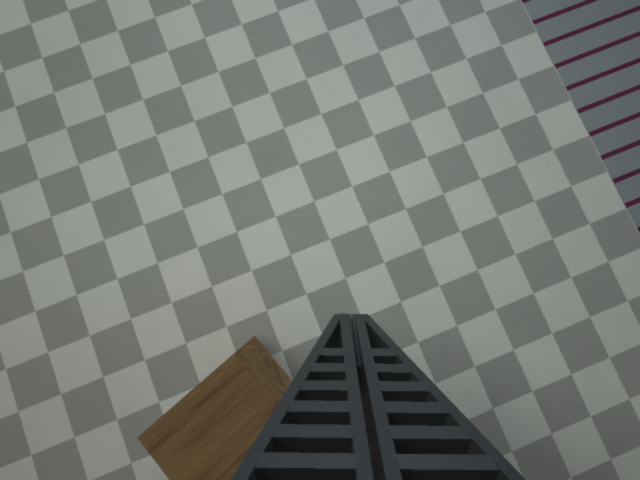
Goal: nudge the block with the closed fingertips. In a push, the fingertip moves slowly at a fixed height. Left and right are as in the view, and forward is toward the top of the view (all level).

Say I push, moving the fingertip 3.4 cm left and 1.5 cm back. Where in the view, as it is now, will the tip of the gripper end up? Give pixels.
[232, 380]

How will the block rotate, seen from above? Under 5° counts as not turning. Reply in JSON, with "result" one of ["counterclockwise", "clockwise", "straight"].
{"result": "counterclockwise"}

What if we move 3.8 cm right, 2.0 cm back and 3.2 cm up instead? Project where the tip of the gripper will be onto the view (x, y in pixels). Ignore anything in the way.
[559, 453]

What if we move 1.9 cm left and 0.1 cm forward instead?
[286, 324]
